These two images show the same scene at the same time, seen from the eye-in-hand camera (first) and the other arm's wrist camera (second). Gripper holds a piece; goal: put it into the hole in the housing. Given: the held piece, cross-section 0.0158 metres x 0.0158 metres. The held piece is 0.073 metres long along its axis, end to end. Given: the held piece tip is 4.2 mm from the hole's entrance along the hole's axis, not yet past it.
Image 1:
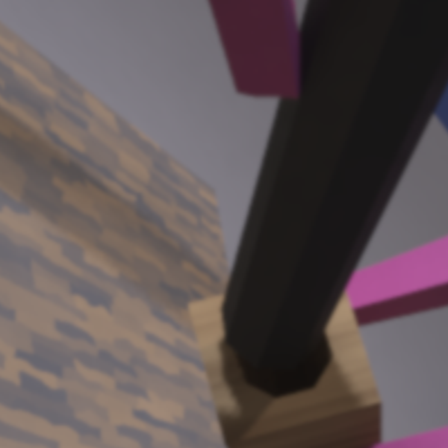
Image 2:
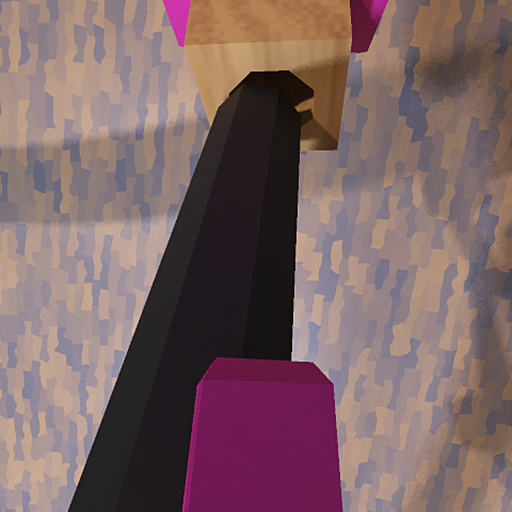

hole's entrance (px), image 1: (283, 351)
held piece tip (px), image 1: (269, 328)
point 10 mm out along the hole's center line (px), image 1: (275, 323)
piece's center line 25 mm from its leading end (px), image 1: (308, 229)
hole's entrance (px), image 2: (272, 106)
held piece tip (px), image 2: (259, 127)
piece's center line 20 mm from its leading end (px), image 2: (247, 188)
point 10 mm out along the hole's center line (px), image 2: (271, 147)
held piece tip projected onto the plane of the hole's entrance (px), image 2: (260, 110)
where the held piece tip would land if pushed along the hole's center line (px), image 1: (273, 339)
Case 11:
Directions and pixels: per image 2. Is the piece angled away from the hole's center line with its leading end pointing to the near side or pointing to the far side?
far side
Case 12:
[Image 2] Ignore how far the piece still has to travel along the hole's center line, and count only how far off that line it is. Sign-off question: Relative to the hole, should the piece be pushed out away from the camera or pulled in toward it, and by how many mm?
In toward the camera, 1.4 mm
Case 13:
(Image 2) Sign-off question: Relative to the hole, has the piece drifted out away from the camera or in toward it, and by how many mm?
Out away from the camera, 1.4 mm
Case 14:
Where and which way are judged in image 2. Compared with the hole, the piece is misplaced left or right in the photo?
Left
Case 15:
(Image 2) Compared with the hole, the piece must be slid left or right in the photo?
Right
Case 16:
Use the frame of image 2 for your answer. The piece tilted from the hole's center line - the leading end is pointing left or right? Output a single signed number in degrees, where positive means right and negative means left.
4
